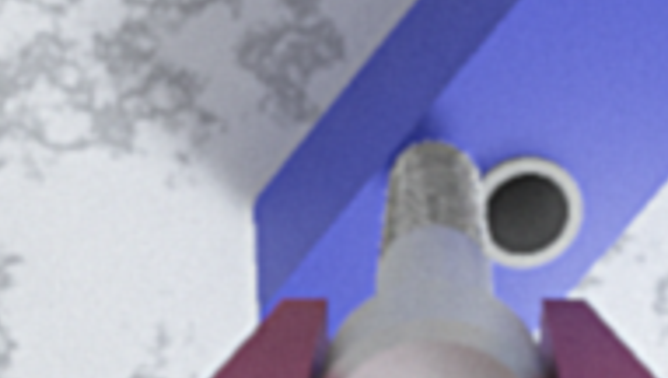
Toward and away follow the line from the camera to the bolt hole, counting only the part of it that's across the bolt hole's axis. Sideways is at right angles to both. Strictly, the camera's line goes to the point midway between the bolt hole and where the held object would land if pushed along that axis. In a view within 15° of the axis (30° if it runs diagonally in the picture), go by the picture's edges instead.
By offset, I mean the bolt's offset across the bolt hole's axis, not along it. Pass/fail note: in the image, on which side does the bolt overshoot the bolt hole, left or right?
Left

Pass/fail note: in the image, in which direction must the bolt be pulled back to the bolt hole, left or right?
Right

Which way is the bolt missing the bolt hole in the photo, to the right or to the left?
It's missing it to the left.

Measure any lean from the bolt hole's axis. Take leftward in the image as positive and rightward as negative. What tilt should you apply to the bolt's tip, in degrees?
6°

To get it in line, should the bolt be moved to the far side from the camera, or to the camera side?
To the far side from the camera, 19.5 mm.

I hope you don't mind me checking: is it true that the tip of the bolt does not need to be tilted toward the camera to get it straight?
No

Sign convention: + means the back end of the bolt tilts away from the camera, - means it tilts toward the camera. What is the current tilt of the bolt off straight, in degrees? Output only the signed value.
-8

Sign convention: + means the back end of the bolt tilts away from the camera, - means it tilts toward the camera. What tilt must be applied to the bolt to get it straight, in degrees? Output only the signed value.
+8
